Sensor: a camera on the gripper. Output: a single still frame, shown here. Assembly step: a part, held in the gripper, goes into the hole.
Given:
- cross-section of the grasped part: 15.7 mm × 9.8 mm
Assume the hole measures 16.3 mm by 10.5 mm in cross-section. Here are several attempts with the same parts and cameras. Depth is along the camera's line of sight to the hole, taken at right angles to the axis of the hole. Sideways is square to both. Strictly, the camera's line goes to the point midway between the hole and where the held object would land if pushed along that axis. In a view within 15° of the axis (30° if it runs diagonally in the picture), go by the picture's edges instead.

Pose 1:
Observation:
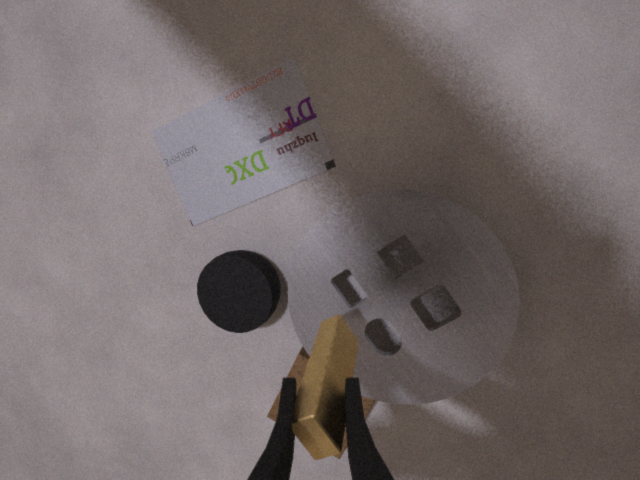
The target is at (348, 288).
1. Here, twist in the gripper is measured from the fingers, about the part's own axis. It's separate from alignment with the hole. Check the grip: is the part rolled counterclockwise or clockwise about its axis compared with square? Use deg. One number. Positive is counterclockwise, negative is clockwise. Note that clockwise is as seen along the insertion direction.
+33

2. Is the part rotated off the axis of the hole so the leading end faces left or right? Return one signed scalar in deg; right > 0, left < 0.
-5
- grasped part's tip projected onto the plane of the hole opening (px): (346, 314)

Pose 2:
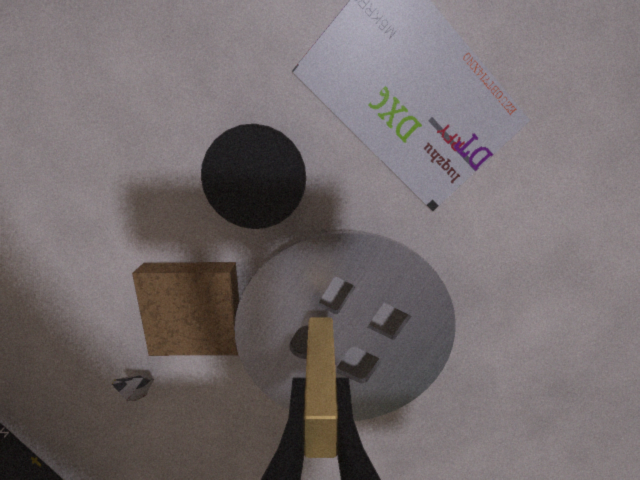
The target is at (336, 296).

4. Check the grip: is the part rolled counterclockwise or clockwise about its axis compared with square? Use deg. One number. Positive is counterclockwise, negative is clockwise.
0

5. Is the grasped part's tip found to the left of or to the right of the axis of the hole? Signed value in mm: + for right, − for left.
-7

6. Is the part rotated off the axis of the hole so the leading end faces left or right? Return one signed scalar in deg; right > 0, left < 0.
0
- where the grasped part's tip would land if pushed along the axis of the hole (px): (320, 317)

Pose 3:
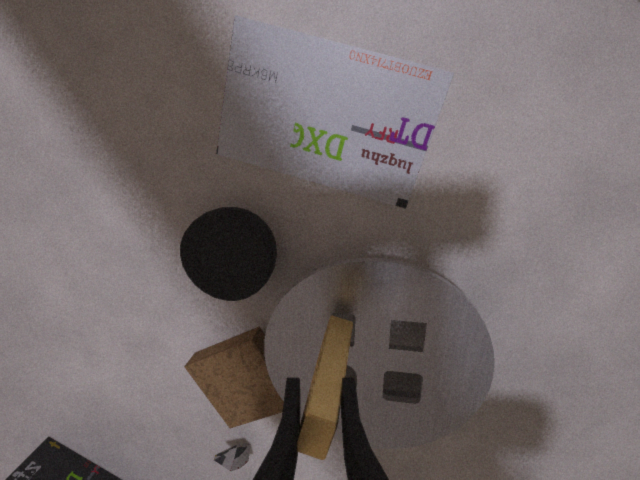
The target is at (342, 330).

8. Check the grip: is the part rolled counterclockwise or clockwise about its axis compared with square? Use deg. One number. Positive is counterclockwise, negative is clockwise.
-14

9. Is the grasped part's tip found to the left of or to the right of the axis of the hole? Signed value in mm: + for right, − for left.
-2

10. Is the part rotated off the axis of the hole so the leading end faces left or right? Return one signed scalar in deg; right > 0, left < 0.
0
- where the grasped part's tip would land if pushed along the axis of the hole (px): (339, 324)

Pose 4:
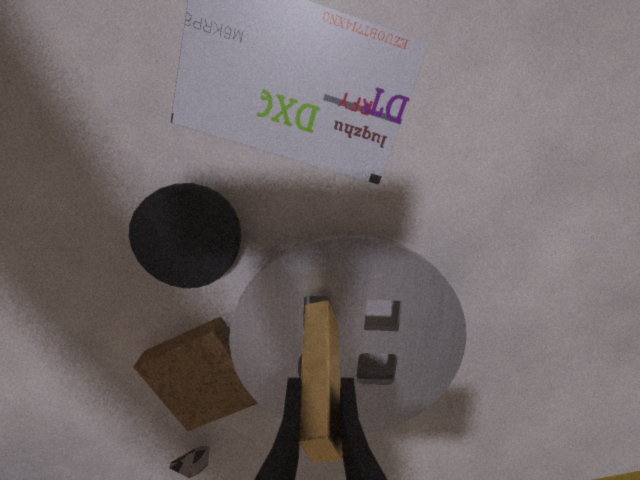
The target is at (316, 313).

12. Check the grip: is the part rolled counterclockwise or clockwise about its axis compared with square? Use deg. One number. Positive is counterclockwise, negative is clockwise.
+16

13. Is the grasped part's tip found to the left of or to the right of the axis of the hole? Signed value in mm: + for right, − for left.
+2

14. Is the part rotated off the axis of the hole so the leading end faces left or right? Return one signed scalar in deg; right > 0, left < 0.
0
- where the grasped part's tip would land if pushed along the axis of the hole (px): (322, 311)

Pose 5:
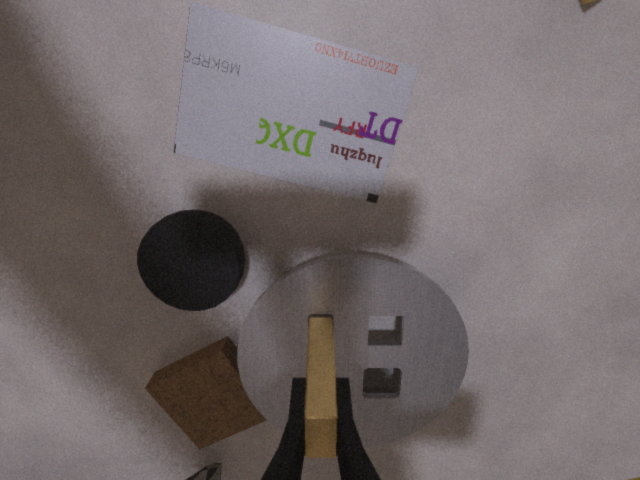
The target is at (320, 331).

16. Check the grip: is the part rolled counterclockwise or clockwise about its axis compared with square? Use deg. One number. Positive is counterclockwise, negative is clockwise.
0

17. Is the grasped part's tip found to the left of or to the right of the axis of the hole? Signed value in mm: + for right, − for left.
0

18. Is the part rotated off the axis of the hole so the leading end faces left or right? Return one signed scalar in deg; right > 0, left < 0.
0
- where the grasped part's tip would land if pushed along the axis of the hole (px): (320, 331)
